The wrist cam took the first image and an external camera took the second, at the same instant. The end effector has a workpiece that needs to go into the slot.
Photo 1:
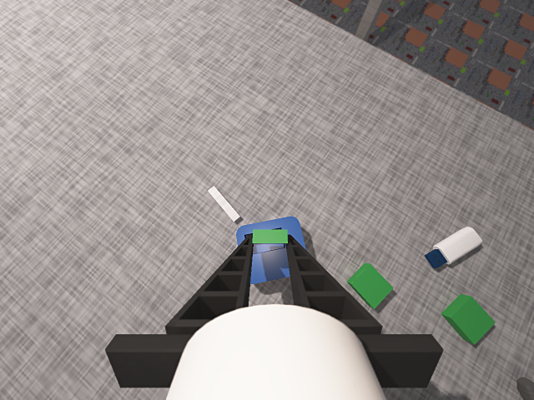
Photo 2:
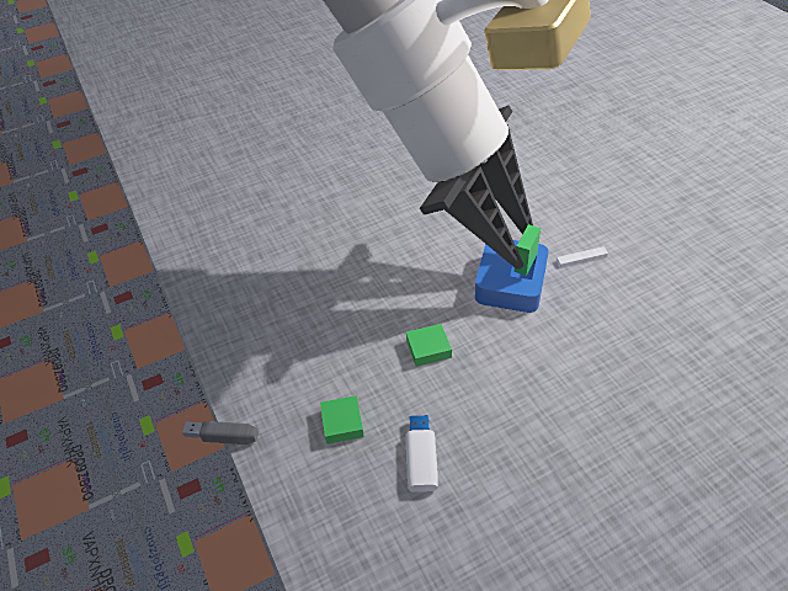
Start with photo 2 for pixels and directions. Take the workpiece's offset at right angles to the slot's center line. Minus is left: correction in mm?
-2 mm

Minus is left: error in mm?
2 mm

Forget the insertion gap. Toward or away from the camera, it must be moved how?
Away from the camera

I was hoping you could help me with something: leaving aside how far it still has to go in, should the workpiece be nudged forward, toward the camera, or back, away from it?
back

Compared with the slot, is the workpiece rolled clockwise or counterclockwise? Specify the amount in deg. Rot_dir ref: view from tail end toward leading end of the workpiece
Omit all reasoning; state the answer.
11° clockwise

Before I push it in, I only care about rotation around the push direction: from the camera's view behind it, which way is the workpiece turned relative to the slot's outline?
Clockwise

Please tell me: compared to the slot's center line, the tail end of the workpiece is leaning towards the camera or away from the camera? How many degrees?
0°
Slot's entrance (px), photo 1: [264, 241]
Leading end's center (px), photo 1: [269, 237]
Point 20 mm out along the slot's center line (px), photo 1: [264, 240]
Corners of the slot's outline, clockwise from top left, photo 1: [244, 234], [281, 227], [285, 247], [247, 255]
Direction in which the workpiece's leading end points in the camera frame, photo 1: [-0.01, 0.23, 0.97]
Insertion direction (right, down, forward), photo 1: [0.00, 0.23, 0.97]
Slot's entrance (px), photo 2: [523, 262]
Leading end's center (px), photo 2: [525, 262]
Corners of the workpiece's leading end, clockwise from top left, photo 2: [525, 250], [537, 253], [526, 275], [513, 271]
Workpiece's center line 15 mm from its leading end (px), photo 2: [527, 248]
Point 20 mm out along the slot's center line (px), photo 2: [525, 242]
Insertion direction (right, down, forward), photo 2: [0.05, 0.67, 0.74]
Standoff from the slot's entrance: 4 mm
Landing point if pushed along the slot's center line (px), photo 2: [525, 267]
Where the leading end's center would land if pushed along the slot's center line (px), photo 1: [269, 238]
